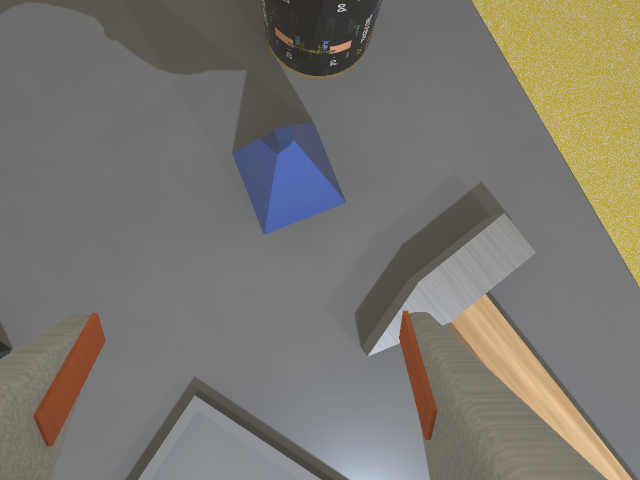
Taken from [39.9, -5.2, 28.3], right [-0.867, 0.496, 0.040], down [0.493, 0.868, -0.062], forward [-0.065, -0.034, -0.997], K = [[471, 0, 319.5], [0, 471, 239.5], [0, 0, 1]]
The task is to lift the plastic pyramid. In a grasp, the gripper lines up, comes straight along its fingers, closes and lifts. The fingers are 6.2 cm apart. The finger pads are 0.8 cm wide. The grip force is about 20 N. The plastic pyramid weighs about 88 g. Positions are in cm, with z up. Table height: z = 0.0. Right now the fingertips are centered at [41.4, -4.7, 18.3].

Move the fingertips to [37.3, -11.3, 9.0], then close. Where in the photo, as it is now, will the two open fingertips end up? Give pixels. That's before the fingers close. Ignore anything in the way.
[208, 108] and [357, 110]

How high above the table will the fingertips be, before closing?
9.0 cm

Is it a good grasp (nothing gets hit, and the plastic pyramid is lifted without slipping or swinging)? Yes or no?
No

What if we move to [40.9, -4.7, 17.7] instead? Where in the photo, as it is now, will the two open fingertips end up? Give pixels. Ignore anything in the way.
[132, 312] and [412, 310]

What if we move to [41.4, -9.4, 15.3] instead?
[66, 163] and [293, 165]

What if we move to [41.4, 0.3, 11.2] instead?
[254, 424] and [428, 421]

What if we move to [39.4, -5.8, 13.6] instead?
[204, 244] and [403, 244]

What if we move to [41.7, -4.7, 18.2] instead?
[90, 333] and [388, 330]
